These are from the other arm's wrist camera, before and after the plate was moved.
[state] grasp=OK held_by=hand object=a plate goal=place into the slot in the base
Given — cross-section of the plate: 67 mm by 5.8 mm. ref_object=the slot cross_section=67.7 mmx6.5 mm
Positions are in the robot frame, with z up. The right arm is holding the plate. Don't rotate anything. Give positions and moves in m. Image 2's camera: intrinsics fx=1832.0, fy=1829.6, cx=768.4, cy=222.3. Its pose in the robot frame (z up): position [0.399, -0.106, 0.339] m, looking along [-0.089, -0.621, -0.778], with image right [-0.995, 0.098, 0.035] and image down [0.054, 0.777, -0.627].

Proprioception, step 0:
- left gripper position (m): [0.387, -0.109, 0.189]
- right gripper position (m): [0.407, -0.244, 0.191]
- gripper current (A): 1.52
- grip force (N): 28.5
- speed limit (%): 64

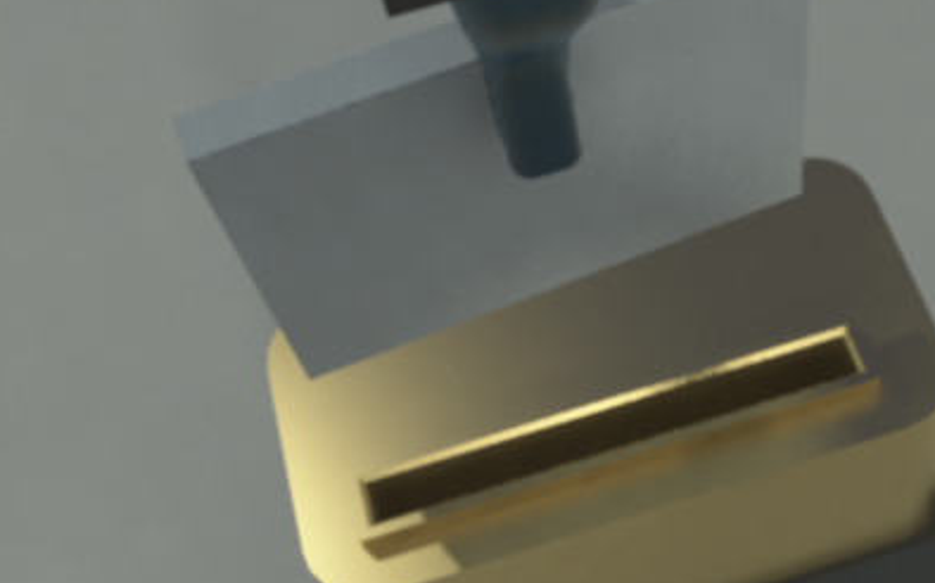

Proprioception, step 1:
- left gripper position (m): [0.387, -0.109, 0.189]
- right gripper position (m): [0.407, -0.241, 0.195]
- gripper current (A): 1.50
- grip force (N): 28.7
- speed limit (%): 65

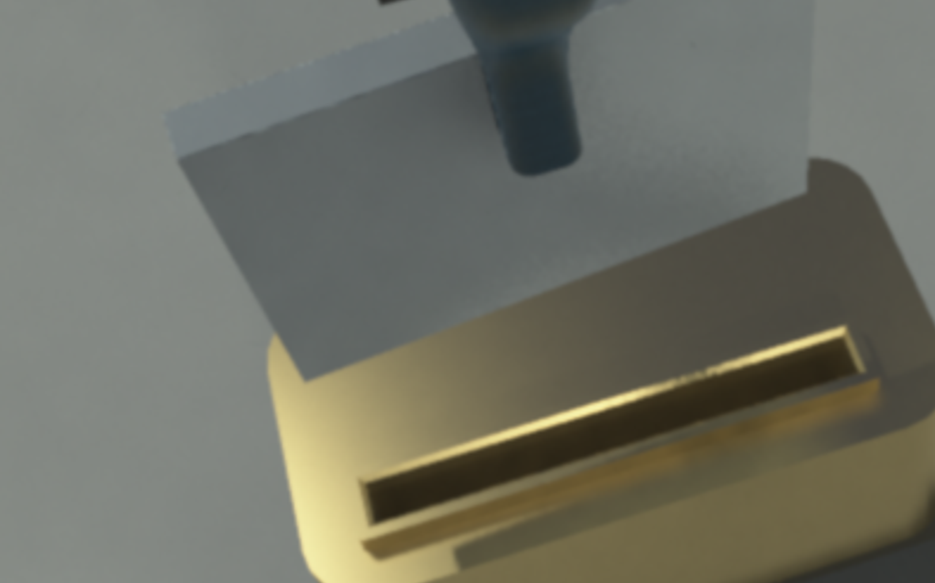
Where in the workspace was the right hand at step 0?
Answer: [0.407, -0.244, 0.191]
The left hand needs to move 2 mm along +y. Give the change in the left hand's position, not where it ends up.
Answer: [0.000, 0.002, 0.000]
